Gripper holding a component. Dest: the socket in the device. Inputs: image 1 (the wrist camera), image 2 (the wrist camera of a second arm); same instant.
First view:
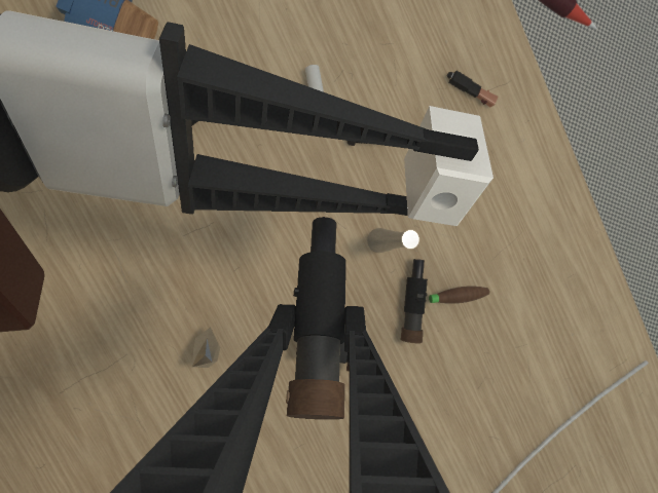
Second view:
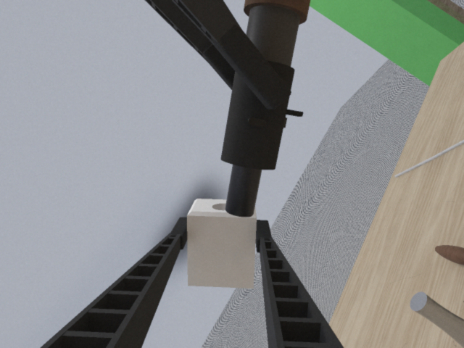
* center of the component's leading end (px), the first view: [324, 222]
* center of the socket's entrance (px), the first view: [444, 201]
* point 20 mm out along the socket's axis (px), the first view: [448, 238]
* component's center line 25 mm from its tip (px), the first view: [321, 278]
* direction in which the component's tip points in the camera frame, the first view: [0.04, -0.90, 0.43]
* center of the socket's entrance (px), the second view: [223, 206]
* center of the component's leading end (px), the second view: [239, 212]
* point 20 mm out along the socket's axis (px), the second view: [223, 169]
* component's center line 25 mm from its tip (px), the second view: [251, 141]
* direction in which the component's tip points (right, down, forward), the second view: [-0.17, 0.97, 0.18]
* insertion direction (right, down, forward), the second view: [-0.02, 0.98, 0.22]
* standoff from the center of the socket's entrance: 15 mm
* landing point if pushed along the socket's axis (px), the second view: [237, 252]
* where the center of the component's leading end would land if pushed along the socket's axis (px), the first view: [326, 194]
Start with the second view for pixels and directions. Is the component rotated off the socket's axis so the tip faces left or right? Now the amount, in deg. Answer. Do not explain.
8° left
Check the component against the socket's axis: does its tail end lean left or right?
right
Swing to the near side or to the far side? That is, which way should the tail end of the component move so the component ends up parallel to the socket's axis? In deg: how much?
2° to the near side
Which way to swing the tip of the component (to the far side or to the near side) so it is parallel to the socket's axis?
far side
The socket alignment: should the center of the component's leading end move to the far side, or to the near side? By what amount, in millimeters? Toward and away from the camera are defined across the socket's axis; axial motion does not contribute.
51 mm to the far side
